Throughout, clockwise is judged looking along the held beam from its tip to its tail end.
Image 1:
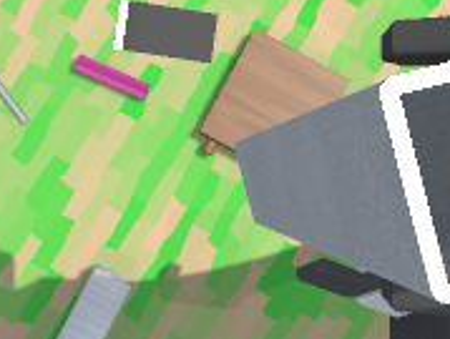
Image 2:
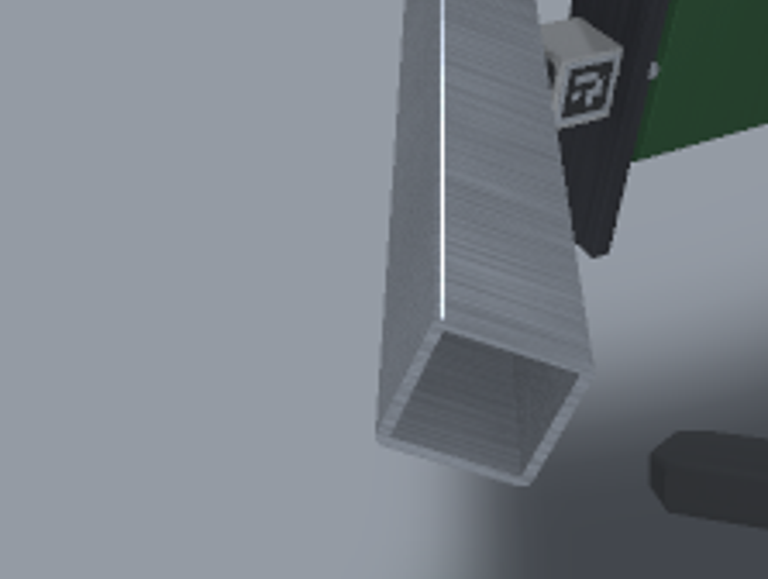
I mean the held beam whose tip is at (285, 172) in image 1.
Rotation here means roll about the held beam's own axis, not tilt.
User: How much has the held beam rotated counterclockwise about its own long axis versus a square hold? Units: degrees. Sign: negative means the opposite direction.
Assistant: -15
